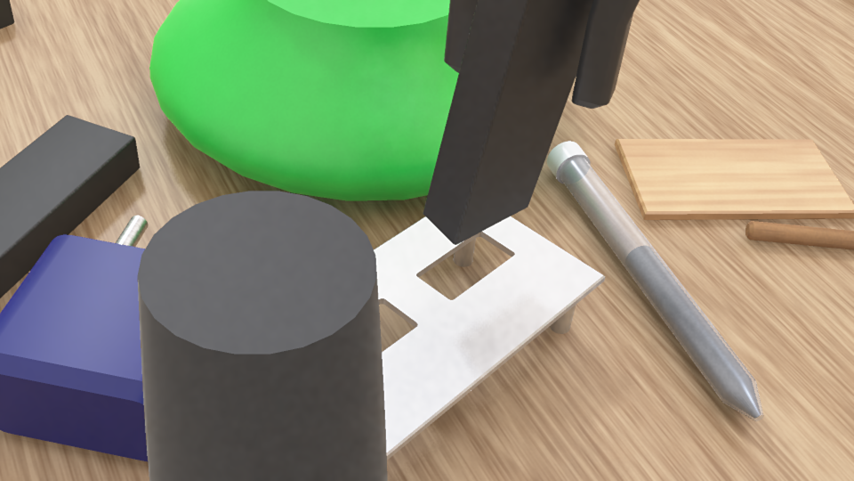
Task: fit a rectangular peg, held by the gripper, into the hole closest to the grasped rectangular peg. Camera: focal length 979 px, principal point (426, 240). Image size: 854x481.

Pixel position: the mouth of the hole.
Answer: (466, 264)

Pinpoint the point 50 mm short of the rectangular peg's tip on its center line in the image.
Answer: (536, 17)

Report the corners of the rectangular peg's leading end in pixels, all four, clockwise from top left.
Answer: (421, 212), (496, 175), (529, 206), (454, 245)

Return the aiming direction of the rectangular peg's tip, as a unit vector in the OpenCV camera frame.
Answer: [-0.18, 0.66, 0.73]

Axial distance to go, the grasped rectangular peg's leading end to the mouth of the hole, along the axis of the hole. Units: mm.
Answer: 18.0 mm

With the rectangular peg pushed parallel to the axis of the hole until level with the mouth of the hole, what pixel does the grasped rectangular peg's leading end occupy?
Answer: (467, 269)

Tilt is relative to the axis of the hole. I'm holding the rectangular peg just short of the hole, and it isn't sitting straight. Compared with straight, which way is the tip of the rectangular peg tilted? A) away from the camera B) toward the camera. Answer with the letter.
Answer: A

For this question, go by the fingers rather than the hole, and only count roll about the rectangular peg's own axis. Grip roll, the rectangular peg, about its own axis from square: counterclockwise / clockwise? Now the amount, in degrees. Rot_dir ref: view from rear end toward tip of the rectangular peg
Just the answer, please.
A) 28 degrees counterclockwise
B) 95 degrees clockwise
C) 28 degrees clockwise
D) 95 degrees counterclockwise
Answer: C

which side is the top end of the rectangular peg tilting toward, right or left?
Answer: right

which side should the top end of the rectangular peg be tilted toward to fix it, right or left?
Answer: left

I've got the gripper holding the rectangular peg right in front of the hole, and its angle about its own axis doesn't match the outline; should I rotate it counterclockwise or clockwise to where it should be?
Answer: Rotate it 6° counterclockwise.

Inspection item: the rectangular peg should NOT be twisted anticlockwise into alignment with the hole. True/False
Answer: False

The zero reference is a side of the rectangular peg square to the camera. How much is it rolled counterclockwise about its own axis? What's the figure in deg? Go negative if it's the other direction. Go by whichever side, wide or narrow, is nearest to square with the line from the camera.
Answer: -35

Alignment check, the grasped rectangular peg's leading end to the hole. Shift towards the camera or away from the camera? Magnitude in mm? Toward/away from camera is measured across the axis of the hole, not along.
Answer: Away, 1.7 mm

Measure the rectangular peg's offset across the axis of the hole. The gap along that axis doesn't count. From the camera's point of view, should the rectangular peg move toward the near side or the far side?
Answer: Toward the far side.

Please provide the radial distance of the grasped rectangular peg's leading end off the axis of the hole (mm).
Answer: 1.8 mm
